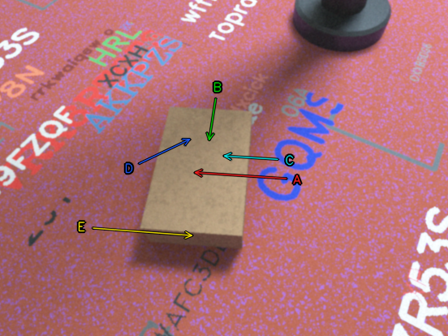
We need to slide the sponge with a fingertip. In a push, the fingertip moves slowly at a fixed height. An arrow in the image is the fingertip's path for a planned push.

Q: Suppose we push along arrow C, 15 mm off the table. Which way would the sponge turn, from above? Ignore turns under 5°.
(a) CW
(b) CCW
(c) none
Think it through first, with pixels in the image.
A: The push goes from (277, 159) to (224, 155).
In the image, it goes mostly left.
The center of mass is at (203, 173).
The push's line passes above the center of mass.
Pushing left, above the center of mass, turns it counterclockwise.
Answer: b
